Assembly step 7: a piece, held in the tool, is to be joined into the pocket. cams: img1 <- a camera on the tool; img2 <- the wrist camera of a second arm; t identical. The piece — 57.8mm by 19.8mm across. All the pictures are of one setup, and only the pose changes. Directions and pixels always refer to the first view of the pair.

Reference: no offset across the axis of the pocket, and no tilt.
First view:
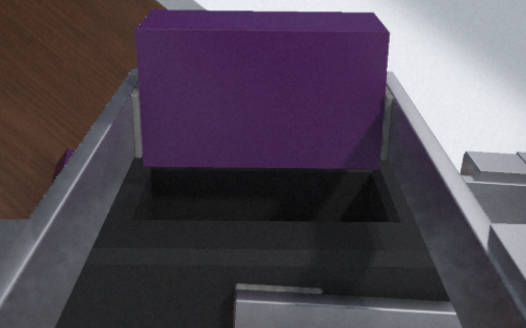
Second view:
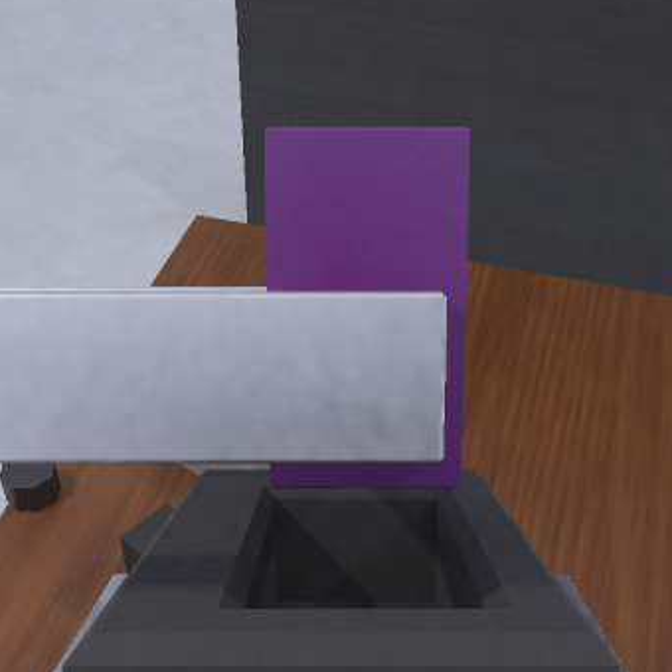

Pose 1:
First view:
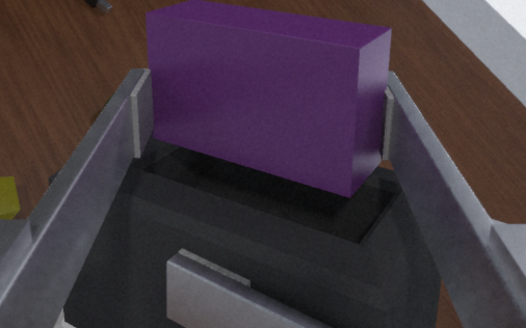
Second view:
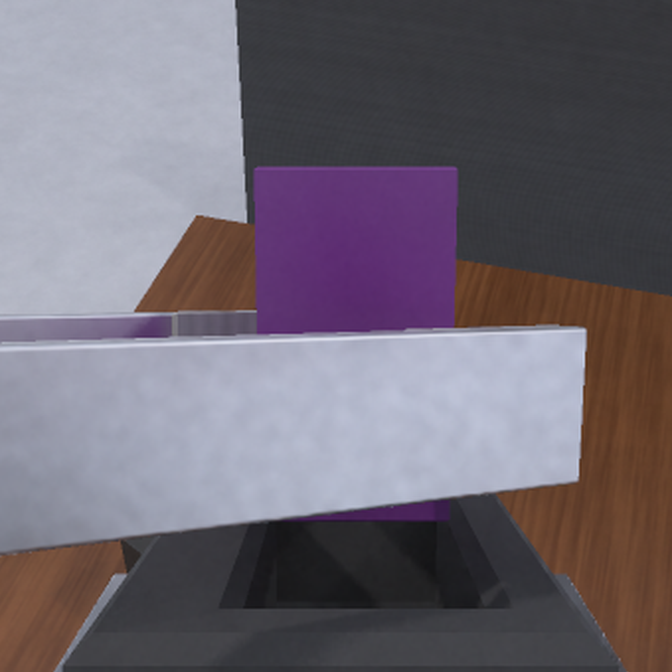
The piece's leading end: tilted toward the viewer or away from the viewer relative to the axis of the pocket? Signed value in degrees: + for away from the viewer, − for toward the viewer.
0
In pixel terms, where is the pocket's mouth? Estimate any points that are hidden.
[264, 175]

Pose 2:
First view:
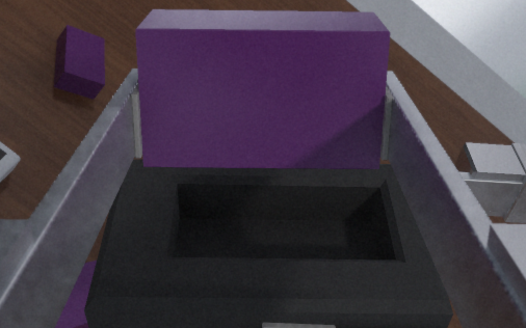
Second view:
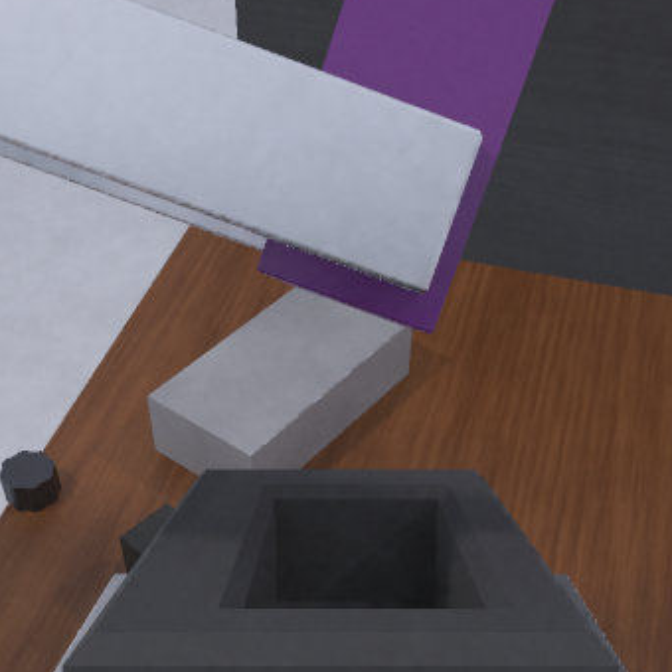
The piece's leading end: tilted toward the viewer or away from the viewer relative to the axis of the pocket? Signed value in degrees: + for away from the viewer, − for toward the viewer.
-19
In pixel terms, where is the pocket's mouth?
[281, 215]

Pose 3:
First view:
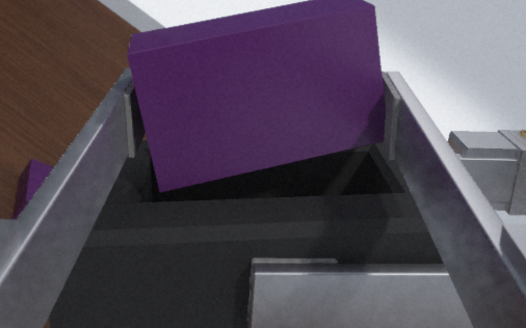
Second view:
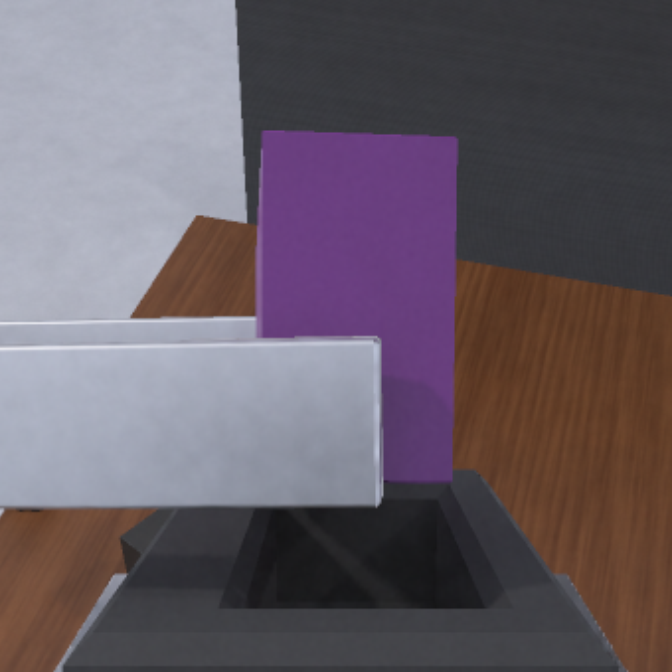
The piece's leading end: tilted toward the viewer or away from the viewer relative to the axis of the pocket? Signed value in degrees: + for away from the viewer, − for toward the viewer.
1
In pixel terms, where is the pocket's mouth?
[265, 169]
